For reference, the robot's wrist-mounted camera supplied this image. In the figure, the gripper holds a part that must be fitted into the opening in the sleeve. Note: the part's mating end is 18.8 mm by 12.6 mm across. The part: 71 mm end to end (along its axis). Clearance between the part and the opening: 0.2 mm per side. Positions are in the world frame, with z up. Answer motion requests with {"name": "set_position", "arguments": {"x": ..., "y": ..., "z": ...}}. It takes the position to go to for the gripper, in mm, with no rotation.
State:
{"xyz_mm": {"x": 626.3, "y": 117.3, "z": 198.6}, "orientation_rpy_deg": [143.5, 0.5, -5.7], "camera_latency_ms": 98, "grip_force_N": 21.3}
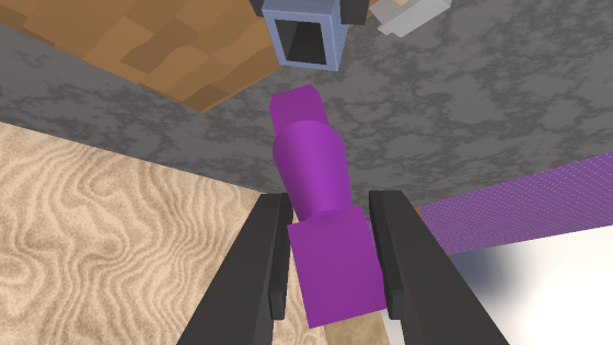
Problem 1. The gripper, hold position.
{"name": "set_position", "arguments": {"x": 626.3, "y": 117.3, "z": 198.6}}
